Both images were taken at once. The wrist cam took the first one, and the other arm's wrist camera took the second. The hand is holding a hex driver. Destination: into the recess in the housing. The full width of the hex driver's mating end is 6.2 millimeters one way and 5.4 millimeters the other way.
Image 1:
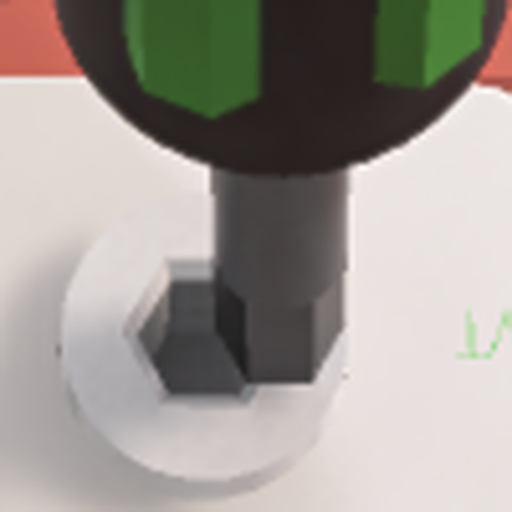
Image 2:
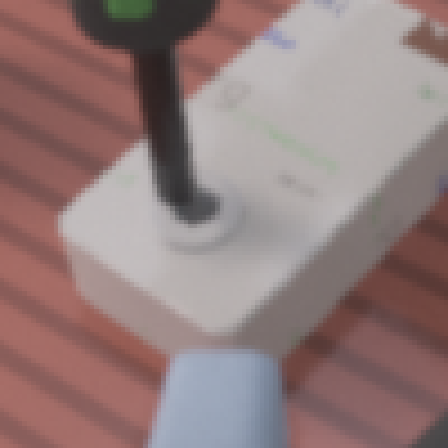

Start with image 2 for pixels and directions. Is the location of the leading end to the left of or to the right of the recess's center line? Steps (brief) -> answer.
Leading end at [177, 194], recess at [195, 206]
Gap along the axis ≈ 0.3 mm
Pushed straight in, it lands at [177, 195]
Its miss has a component of 15.5 px left
Scale that way ≈ 6.97 px/mm
Offset = 15.5 / 6.97 = 2.2 mm
So: left
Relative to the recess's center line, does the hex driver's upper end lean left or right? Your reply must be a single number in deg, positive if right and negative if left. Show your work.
Leading end at [177, 194]
30 mm back along its center line: [153, 48]
If it were straight, that would be at [144, 43]
The difference has a component of 7.6 px right
At about 7.72 px/mm, that's 7.6 / 7.72 = 1.0 mm
Its upper end leans asin(1.0 / 30) = 2° that way, so its leading end points left
So: +2
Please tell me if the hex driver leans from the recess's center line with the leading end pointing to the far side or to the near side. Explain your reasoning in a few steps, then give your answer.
If it were straight, the hex driver would be seen about 42° from end-on
It's seen about 39° from end-on
Its upper end leans 42 - 39 = 3° to the near side, so its leading end points to the far side
So: far side
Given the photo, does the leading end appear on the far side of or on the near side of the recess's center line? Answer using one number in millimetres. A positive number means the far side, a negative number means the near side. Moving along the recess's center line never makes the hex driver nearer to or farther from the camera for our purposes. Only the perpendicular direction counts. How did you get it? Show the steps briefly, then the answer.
Image 2: leading end at [177, 194], recess at [195, 206]
Image 1: leading end at [279, 329], recess at [205, 331]
Let g be the gap along the axis, d the offset away from image 2's camera, and s the offset to the right in image 2
s ≈ -2.2 mm
In image 2 it looks 2.3 mm out along the axis: 0.66 g + 0.75 d + 0.01 s = 2.3
In image 1 it looks 0.5 mm out along the axis: 0.37 g - 0.5 d - 0.78 s = 0.5
Solving: g = 0.4 mm, d = 2.7 mm
So: +2.7
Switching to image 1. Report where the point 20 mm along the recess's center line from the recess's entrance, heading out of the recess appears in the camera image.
[223, 150]
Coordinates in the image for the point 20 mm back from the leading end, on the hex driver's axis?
[280, 148]
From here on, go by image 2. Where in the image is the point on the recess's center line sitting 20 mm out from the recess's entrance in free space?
[175, 109]
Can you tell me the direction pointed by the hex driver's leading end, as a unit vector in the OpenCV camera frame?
[-0.03, 0.63, 0.77]
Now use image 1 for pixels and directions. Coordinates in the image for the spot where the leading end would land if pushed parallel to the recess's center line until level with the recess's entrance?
[279, 331]
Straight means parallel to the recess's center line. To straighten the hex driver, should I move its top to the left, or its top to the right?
Top to the right
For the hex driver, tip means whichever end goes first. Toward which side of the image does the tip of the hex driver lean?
Right
